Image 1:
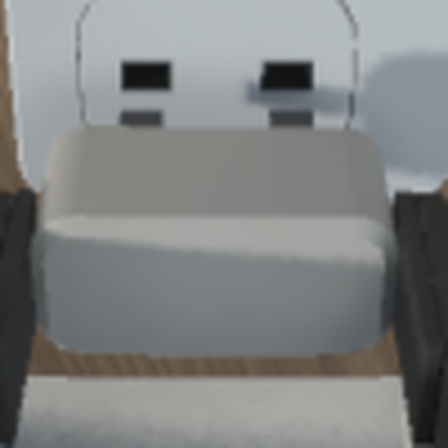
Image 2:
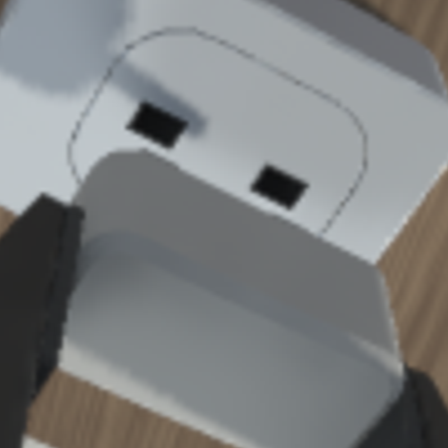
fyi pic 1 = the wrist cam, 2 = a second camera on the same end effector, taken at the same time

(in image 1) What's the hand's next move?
It's lined up and straight, so guide it straight in.
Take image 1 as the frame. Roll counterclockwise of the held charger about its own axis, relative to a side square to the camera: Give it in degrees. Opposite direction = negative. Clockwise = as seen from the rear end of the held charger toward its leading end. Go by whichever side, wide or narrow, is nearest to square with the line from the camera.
+1
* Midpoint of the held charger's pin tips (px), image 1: [216, 119]
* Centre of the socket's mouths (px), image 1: [216, 76]
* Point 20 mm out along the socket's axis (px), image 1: [216, 146]
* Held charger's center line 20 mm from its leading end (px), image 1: [215, 197]
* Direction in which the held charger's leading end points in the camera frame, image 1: [0.00, -0.40, 0.92]
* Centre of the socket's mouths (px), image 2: [218, 157]
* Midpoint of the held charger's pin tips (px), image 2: [218, 198]
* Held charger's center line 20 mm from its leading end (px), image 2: [219, 272]
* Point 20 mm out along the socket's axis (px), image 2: [218, 223]
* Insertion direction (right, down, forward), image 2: [-0.01, -0.37, 0.93]
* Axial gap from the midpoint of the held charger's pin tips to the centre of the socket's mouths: 12.7 mm
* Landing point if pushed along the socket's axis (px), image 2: [218, 157]
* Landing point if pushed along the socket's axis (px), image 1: [216, 76]
